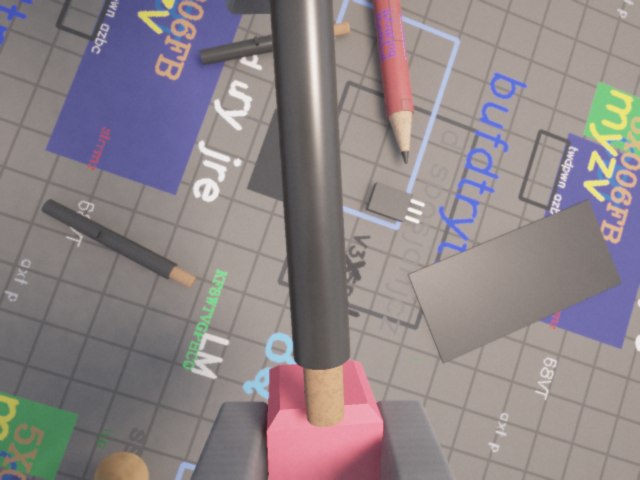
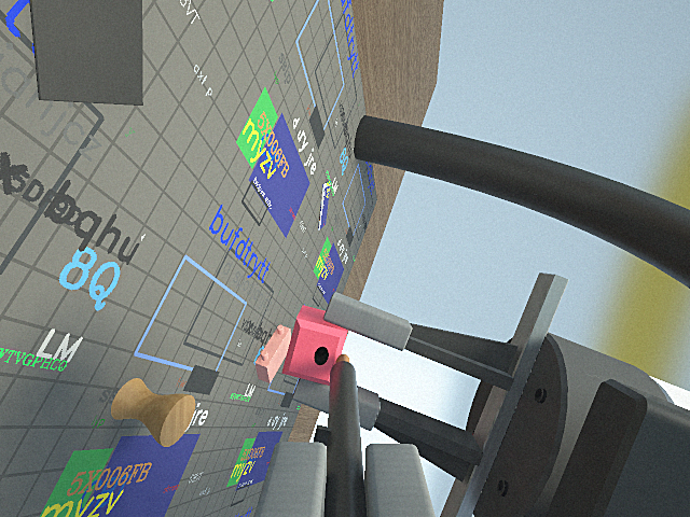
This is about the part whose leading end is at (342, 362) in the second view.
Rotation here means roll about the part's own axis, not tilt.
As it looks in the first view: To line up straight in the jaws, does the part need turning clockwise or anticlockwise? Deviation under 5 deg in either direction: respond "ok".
Anticlockwise
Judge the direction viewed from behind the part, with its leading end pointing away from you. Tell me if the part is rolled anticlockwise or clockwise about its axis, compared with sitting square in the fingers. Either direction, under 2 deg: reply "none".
Clockwise
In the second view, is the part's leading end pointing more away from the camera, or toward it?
Away
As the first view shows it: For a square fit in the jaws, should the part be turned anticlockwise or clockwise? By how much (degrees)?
14 deg anticlockwise
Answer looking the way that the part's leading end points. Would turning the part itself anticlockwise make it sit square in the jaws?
Yes
